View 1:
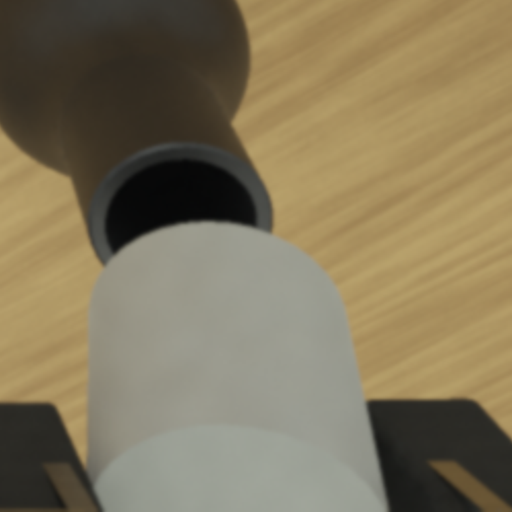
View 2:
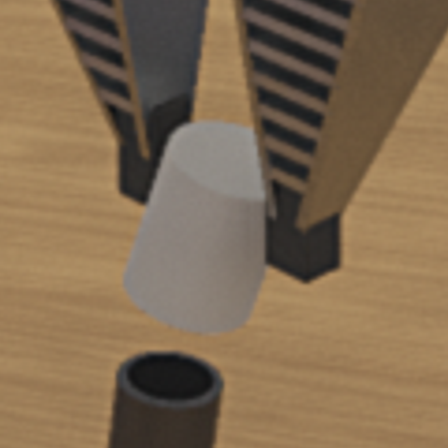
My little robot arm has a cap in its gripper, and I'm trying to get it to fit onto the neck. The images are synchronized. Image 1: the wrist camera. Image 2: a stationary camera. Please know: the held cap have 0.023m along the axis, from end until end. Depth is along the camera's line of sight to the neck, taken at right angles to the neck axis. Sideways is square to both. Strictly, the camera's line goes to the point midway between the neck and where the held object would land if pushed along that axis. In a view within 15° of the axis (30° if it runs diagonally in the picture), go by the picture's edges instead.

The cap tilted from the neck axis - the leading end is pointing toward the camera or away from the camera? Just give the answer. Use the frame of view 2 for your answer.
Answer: away
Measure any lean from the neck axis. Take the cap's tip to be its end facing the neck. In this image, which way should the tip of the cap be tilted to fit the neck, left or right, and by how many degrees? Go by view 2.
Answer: Right, 9.9 degrees
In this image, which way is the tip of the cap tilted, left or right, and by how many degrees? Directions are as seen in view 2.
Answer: Left, 9.9 degrees
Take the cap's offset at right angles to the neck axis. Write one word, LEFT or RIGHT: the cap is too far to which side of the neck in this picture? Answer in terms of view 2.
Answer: RIGHT
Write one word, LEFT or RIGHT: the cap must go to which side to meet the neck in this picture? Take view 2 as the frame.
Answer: LEFT
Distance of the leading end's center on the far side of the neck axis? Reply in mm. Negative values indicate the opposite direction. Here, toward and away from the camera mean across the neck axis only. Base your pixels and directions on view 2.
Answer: +0.7
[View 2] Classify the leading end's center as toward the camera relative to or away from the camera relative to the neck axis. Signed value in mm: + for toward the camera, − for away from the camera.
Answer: -0.7
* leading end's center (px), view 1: (214, 320)
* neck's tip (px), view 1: (180, 223)
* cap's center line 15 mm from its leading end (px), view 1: (227, 454)
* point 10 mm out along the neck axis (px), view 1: (206, 286)
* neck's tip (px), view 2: (170, 377)
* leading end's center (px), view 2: (186, 295)
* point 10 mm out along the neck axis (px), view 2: (178, 316)
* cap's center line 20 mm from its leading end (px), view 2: (228, 177)
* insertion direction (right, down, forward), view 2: [0.00, 0.80, 0.59]
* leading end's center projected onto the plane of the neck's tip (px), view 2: (176, 375)
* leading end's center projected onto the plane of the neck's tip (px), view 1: (178, 234)
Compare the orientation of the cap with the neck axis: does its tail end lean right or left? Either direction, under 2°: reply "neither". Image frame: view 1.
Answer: left
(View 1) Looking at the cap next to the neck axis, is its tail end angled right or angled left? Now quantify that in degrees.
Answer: left, 10.0°
